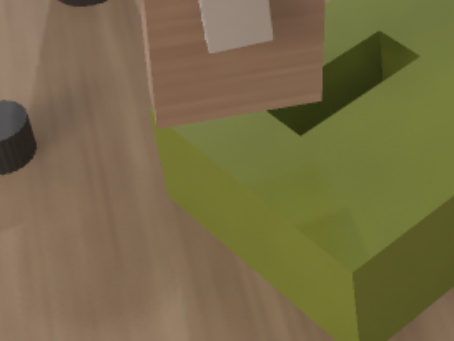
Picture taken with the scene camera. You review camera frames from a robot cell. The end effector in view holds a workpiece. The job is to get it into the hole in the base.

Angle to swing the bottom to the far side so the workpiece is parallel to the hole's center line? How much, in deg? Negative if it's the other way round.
-6.8
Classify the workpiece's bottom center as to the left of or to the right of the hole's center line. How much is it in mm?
24.8 mm left
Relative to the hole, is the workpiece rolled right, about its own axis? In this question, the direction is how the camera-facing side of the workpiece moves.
no
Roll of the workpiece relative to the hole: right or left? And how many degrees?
27.7° left
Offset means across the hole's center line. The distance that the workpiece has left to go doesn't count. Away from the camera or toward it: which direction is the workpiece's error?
Toward the camera.
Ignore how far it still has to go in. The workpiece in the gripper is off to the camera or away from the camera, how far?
To the camera, 18.9 mm.
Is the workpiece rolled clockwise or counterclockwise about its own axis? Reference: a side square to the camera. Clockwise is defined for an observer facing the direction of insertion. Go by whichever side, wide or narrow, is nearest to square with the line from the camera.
counterclockwise
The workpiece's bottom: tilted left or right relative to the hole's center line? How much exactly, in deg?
5.3° left
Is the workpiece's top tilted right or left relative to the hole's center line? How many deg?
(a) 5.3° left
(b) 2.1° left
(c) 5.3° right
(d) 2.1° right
c
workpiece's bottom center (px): (235, 94)
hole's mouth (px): (341, 80)
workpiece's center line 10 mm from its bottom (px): (234, 63)
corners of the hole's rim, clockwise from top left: (259, 106), (379, 30), (420, 56), (300, 136)
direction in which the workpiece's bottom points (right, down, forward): [-0.07, 0.72, 0.69]
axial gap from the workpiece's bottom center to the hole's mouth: 16.7 mm
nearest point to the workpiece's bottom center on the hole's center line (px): (336, 27)
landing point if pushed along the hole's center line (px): (244, 148)
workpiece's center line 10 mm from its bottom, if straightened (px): (229, 60)
